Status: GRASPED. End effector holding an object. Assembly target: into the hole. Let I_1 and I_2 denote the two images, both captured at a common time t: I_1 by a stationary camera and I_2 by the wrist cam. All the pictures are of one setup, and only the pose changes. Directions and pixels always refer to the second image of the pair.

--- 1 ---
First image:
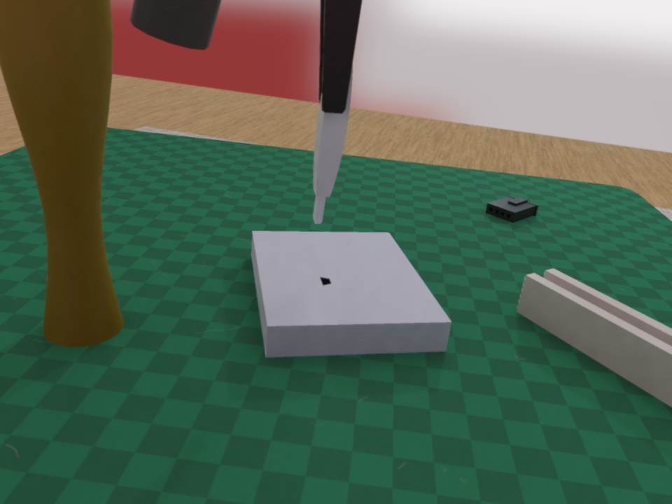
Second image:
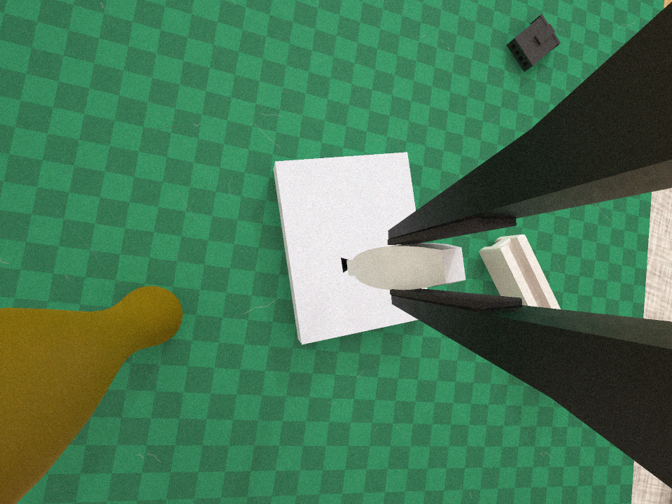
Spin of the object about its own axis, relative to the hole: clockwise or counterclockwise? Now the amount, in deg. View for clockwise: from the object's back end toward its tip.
Clockwise, 1.5 degrees

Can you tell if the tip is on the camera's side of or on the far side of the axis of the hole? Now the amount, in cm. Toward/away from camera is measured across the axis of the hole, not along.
Camera's side, 0.55 cm

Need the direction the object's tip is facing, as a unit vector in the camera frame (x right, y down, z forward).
[-0.31, 0.05, 0.95]

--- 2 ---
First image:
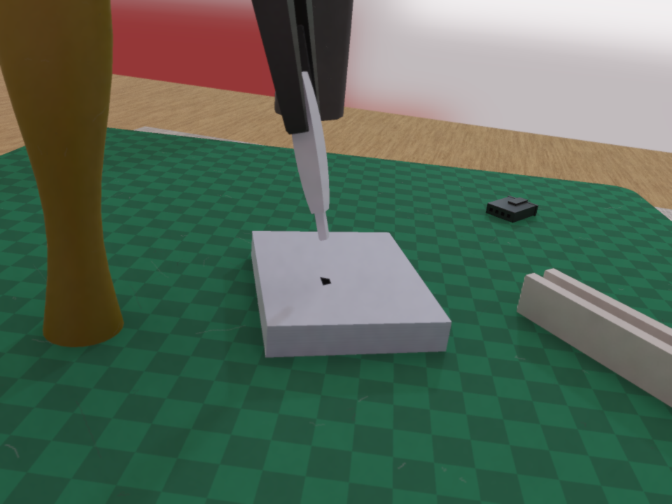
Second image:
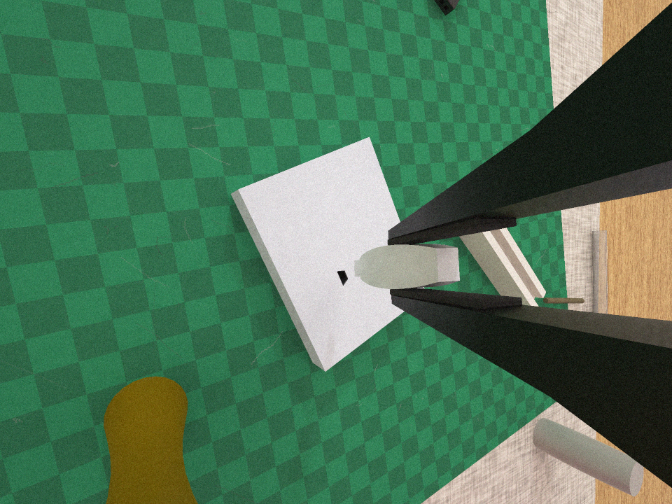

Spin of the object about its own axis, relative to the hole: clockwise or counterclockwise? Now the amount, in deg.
Clockwise, 25.3 degrees

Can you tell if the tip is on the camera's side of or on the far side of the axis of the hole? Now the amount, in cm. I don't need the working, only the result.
Camera's side, 0.39 cm

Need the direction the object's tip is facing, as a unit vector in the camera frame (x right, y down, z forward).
[-0.24, 0.06, 0.97]

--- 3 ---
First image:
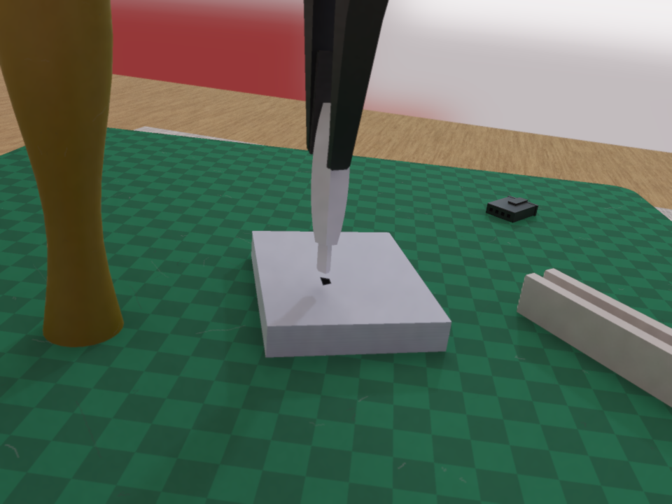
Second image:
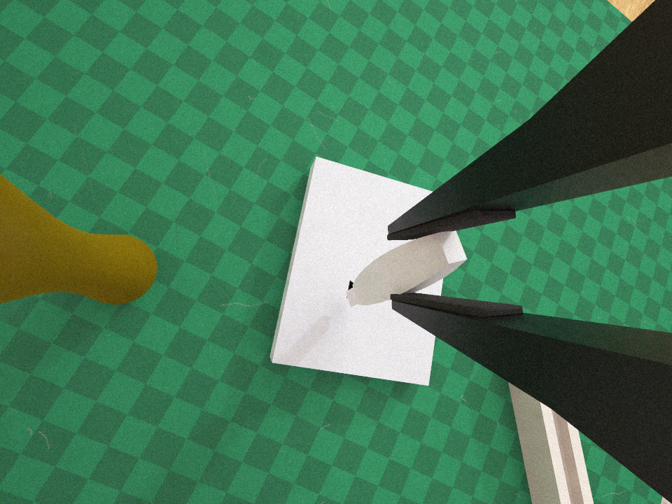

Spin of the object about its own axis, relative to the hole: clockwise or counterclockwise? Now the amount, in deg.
Counterclockwise, 24.7 degrees

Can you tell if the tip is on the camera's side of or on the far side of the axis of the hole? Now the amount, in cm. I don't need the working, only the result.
Camera's side, 0.25 cm

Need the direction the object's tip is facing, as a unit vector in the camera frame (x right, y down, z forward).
[-0.31, 0.31, 0.90]

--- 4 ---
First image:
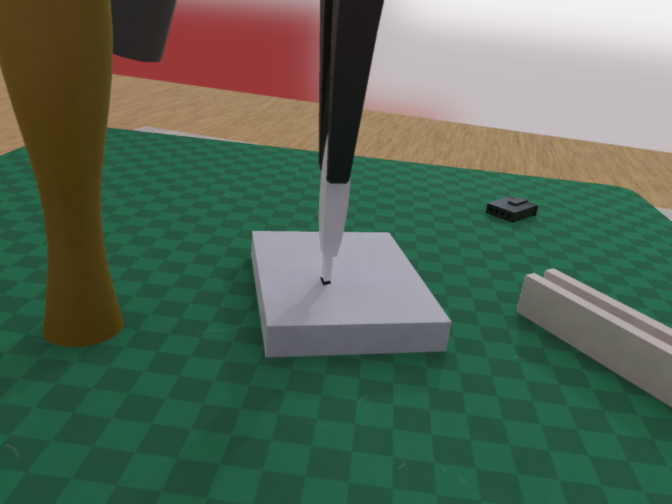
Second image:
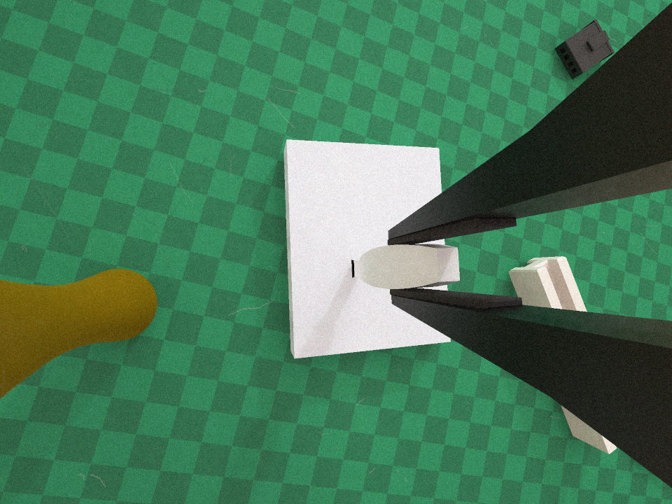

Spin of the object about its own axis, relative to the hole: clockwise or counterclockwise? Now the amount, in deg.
0.0 degrees

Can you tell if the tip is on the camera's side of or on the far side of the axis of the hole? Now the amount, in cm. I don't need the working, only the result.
0.00 cm

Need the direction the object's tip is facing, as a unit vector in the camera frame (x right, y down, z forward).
[-0.24, 0.06, 0.97]
